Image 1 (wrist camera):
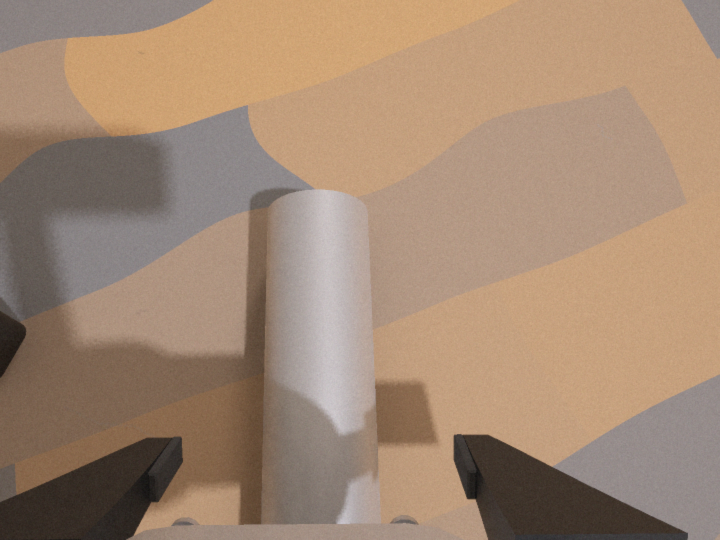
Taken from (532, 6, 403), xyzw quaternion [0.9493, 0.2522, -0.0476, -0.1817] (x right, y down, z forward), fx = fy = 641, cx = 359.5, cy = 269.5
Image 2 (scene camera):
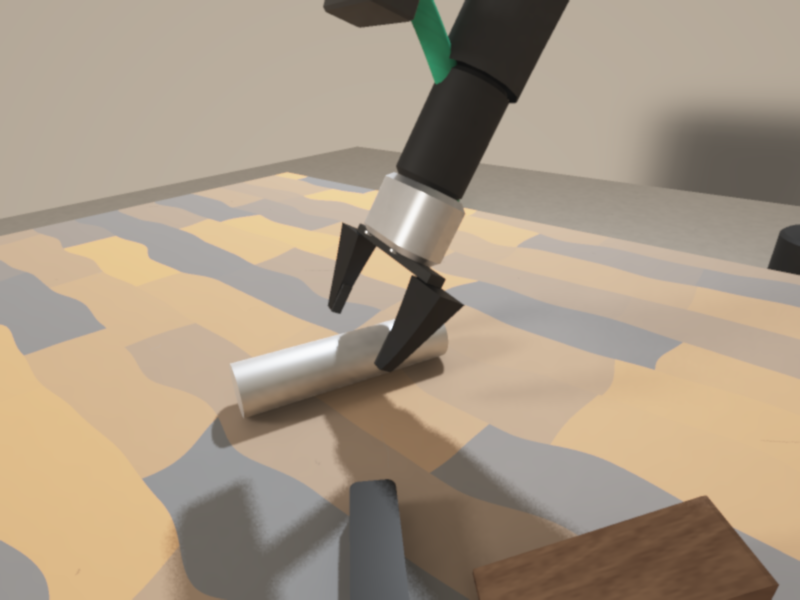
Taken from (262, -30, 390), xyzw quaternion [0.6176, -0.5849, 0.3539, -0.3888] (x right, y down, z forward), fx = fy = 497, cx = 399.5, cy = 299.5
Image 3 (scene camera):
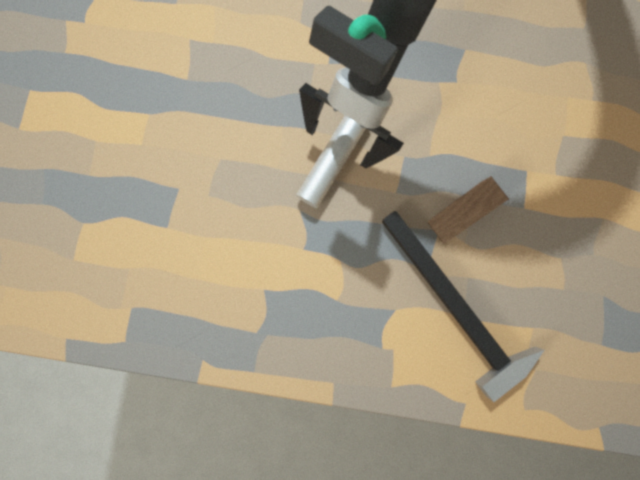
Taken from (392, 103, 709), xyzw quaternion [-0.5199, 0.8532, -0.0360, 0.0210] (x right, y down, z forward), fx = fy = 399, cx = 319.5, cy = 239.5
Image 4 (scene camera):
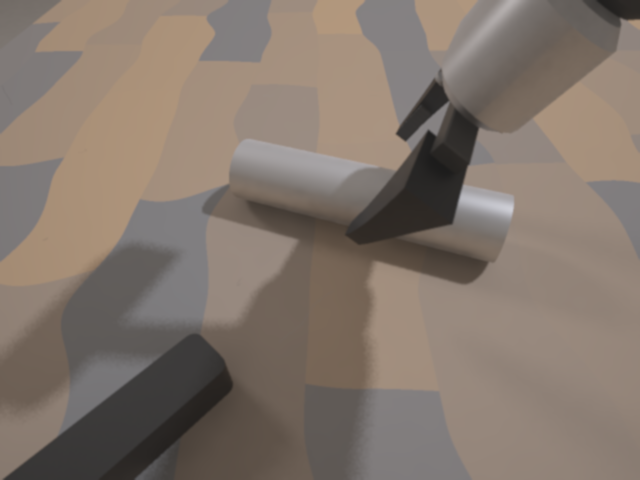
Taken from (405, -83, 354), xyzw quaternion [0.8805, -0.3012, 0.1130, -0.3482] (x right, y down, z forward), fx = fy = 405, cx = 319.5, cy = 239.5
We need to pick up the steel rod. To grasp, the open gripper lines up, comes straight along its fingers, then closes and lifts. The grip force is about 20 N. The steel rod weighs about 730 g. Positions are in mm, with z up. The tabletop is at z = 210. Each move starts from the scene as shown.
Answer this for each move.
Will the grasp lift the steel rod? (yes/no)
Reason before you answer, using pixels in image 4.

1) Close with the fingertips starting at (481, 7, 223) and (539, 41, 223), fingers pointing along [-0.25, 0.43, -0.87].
Open fingertips: (336, 247) and (380, 161)
Their height above the table: 13 mm
Way in: clear.
The fingers overlap it by 23 mm from their tips.
Width at the pads: 30 mm
Once gripped, the pads press on it head-on.
Weight: about 730 g
Center of mass: (362, 196)
The pads can hold that.
Answer: yes

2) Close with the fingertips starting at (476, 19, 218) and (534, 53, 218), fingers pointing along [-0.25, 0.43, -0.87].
Open fingertips: (311, 242) and (358, 160)
Their height above the table: 8 mm
Way in: clear.
The fingers overlap it by 28 mm from their tips.
Width at the pads: 30 mm
Once gripped, the pads press on it head-on.
Weight: about 730 g
Center of mass: (362, 196)
The pads can hold that.
Answer: yes

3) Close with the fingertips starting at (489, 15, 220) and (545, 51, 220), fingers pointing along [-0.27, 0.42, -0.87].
Open fingertips: (338, 234) and (375, 153)
Their height above the table: 10 mm
Way in: clear.
The fingers overlap it by 26 mm from their tips.
Width at the pads: 30 mm
Once gripped, the pads press on it head-on.
Weight: about 730 g
Center of mass: (362, 196)
The pads can hold that.
Answer: yes

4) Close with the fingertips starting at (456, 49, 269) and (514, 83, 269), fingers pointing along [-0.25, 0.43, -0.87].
Open fingertips: (218, 132) and (291, 61)
Their height above the table: 59 mm
Way in: clear.
Between the pads: nothing. They close 30 mm short of it.
Answer: no

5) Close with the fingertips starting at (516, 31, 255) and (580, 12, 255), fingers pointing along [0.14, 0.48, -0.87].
Open fingertips: (365, 130) and (491, 102)
Their height above the table: 45 mm
Way in: clear.
Between the pads: nothing. They close 25 mm to the side of it.
Answer: no
